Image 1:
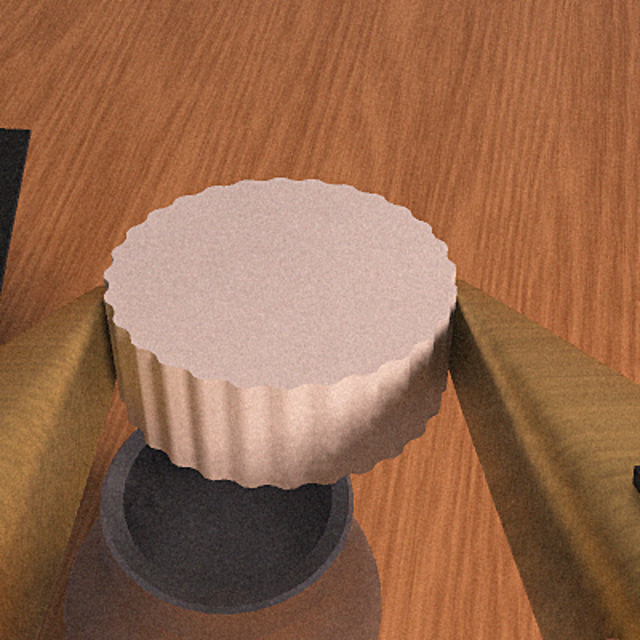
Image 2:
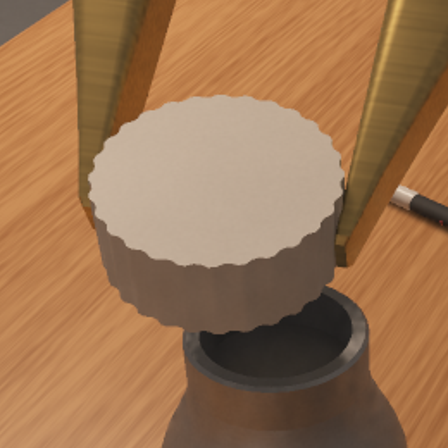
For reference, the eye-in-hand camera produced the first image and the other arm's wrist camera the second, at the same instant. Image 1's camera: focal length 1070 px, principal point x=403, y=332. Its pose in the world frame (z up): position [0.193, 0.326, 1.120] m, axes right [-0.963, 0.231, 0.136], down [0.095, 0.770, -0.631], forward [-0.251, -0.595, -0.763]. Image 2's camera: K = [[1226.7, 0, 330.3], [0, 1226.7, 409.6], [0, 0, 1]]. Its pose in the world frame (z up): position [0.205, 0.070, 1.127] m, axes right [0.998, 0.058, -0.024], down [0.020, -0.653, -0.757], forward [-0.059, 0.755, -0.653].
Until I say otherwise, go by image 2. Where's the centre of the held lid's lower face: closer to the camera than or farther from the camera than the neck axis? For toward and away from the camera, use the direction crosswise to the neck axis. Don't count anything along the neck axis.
Closer
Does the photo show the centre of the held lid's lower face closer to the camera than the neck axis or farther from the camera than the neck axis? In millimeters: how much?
Closer, 3.4 mm
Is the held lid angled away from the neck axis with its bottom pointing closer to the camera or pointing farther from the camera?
Farther
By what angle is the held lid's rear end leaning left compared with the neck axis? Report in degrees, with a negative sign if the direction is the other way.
0
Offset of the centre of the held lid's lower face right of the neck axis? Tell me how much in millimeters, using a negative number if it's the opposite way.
-8.1
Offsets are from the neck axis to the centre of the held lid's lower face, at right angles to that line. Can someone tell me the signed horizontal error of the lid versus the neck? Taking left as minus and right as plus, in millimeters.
-8.1 mm
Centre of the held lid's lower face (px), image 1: x=285, y=367
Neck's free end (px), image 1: x=229, y=494
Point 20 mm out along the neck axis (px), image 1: x=231, y=410
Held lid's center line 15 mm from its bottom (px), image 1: x=283, y=272
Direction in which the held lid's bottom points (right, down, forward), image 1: [-0.05, 0.77, 0.64]
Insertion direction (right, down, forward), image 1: [-0.14, 0.63, 0.76]
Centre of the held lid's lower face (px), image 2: x=223, y=243
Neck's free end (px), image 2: x=275, y=329
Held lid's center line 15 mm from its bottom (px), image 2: x=216, y=176
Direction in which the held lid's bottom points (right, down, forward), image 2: [0.00, 0.61, 0.79]
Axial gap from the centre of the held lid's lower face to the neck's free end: 21.7 mm
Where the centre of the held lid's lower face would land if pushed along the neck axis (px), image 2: x=232, y=344
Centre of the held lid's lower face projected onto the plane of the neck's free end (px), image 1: x=277, y=459
